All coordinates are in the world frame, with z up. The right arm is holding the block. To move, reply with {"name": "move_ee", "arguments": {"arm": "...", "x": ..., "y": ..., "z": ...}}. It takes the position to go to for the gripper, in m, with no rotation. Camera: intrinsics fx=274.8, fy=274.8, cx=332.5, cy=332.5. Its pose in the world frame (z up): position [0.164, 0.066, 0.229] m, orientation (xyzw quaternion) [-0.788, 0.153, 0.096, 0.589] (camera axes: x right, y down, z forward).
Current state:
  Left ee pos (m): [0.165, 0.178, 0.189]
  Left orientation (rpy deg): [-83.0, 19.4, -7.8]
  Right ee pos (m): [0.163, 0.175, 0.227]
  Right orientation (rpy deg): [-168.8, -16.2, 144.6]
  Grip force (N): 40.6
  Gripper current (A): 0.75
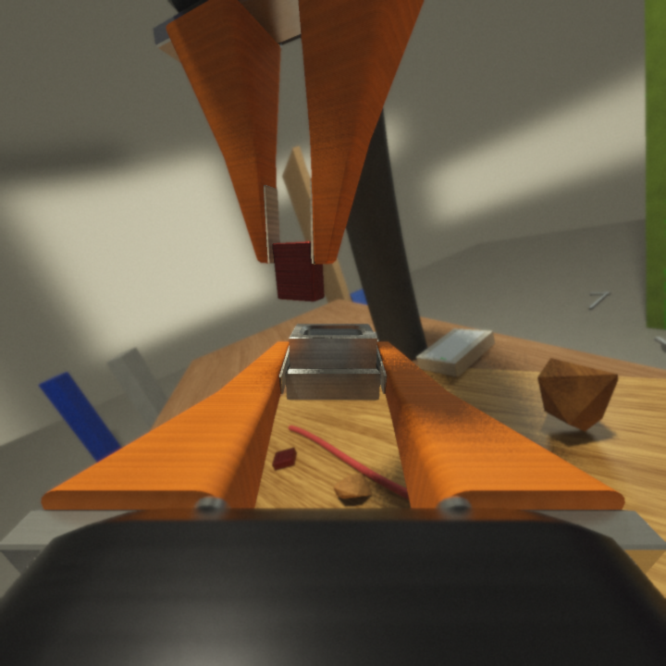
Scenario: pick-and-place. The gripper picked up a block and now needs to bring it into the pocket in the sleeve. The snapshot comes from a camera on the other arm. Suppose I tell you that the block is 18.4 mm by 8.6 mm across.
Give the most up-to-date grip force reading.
40.6 N
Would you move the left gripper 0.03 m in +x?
{"name": "move_ee", "arguments": {"arm": "left", "x": 0.195, "y": 0.178, "z": 0.189}}
